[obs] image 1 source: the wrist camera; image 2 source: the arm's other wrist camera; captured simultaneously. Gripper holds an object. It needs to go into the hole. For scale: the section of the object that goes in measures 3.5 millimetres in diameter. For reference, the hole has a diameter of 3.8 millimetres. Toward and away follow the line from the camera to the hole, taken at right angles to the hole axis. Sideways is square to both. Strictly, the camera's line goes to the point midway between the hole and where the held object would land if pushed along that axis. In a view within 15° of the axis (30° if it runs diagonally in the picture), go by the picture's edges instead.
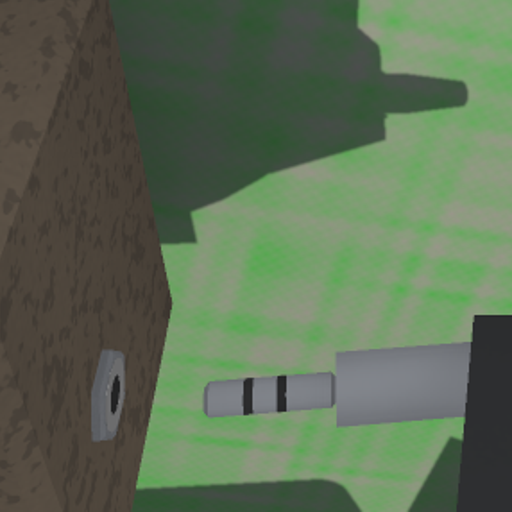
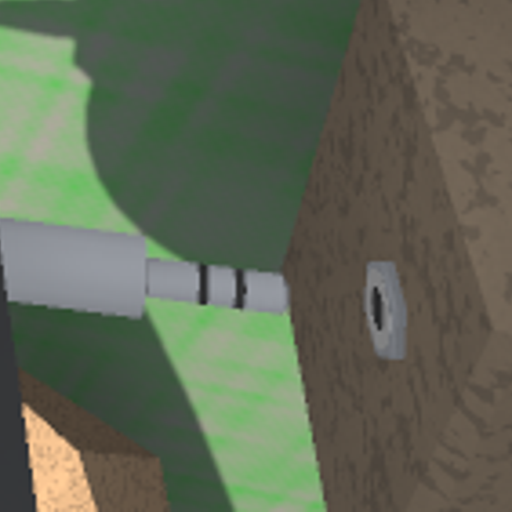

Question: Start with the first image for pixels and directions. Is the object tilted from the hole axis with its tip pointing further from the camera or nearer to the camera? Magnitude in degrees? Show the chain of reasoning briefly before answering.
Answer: If it were straight, the object would be seen about 80° from end-on
It's seen about 83° from end-on
Its back end leans 83 - 80 = 3° further from the camera, so its tip points nearer to the camera
=> Nearer, 3°

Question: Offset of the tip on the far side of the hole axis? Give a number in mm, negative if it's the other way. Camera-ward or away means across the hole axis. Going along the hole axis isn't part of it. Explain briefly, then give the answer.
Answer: The first image: tip at [204, 399], hole at [115, 394]
The second image: tip at [285, 295], hole at [377, 308]
Let g be the gap along the axis, d the offset away from the first image's camera, and s the offset downward in the first image
s ≈ 0.8 mm
In the first image it looks 9.3 mm out along the axis: 0.97 g + 0.24 d = 9.3
In the second image it looks -0.7 mm across the axis (down is positive): -0.87 d + 0.5 s = -0.7
Solving: g = 9.3 mm, d = 1.3 mm
=> +1.3

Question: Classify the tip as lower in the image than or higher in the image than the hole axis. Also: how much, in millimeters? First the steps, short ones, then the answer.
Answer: Tip at [204, 399], hole at [115, 394]
Gap along the axis ≈ 9.2 mm
Pushed straight in, it lands at [117, 403]
Its miss has a component of 8.6 px toward the bottom of the picture
Scale that way ≈ 10.65 px/mm
Offset = 8.6 / 10.65 = 0.8 mm
=> Lower, 0.8 mm

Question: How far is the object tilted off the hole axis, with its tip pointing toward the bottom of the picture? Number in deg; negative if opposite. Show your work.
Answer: Tip at [204, 399]
20 mm back along its center line: [391, 384]
If it were straight, that would be at [392, 393]
The difference has a component of 8.3 px toward the top of the picture
At about 10.34 px/mm, that's 8.3 / 10.34 = 0.8 mm
Its back end leans asin(0.8 / 20) = 2° that way, so its tip points toward the bottom of the picture
=> +2

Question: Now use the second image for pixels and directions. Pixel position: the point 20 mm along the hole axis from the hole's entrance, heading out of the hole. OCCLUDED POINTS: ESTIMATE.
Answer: [172, 296]

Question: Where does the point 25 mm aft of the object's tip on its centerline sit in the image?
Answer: [30, 261]

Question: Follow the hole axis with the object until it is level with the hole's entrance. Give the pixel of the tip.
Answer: [381, 300]
